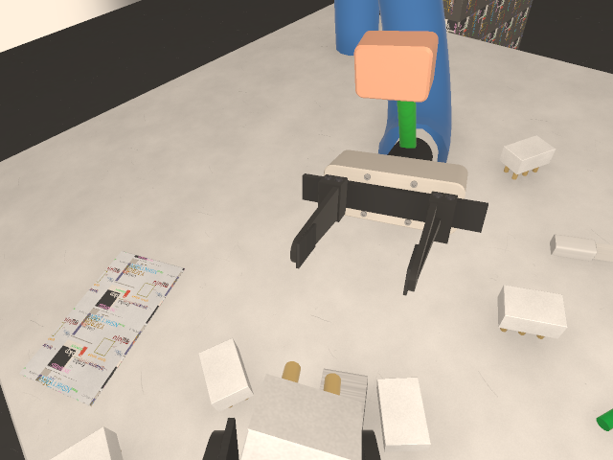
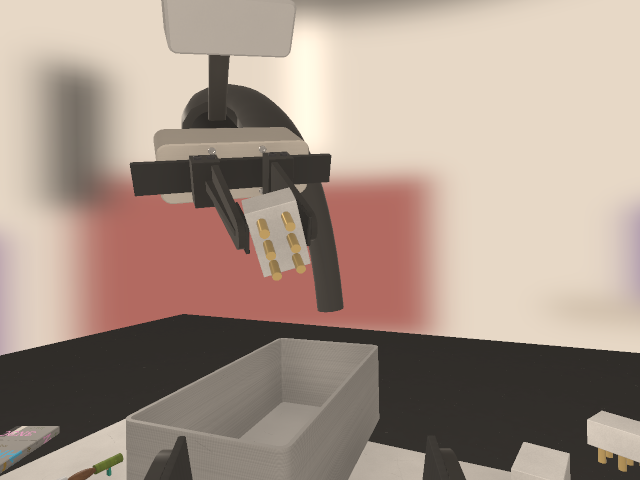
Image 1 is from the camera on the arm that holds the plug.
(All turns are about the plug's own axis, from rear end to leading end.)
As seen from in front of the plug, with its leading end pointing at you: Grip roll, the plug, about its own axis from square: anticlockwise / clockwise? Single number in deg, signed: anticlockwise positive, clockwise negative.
14

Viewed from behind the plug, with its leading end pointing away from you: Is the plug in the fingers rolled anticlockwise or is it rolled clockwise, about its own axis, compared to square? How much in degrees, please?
clockwise, 14°
